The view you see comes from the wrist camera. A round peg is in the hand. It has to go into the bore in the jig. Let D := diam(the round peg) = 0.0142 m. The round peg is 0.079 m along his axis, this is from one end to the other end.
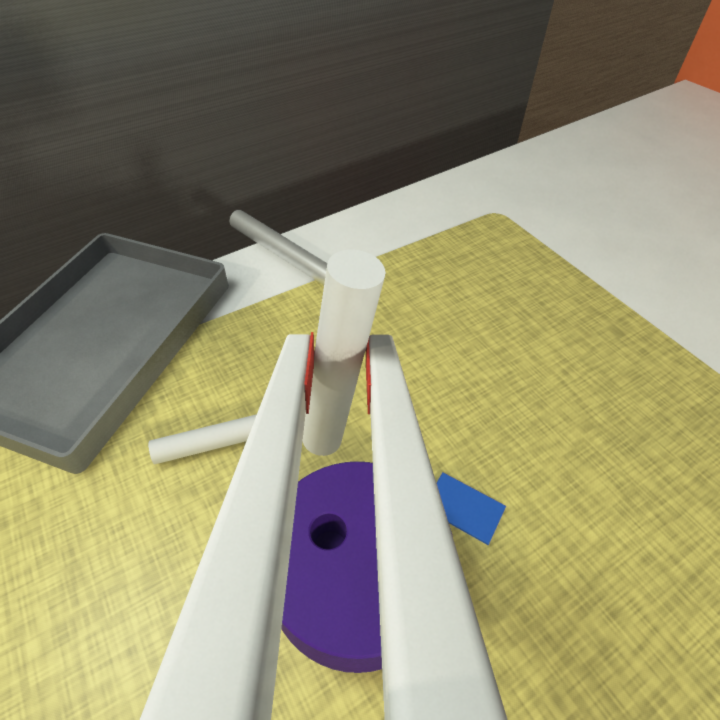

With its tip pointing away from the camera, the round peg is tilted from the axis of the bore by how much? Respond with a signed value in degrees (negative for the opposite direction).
+2

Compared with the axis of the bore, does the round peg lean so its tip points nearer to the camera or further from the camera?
further

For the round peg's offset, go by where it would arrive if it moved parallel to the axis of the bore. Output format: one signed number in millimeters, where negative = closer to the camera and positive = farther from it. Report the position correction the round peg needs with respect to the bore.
-1.7

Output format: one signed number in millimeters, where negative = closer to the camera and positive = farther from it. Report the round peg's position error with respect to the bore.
1.7

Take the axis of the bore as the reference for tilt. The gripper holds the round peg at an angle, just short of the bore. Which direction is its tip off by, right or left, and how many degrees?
Left, 8 degrees

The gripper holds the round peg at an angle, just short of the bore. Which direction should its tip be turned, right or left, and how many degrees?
Right, 8 degrees

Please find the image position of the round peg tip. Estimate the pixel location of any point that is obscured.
(322, 438)

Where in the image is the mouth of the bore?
(328, 530)

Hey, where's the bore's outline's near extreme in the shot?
(329, 548)

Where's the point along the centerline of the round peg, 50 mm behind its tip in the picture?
(340, 347)

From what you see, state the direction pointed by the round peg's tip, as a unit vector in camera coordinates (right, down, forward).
[-0.16, 0.63, 0.76]

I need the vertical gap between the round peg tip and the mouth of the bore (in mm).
79.7 mm

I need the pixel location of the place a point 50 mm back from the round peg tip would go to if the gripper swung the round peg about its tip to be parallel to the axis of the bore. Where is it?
(314, 344)

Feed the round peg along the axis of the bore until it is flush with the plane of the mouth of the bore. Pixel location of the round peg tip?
(328, 526)
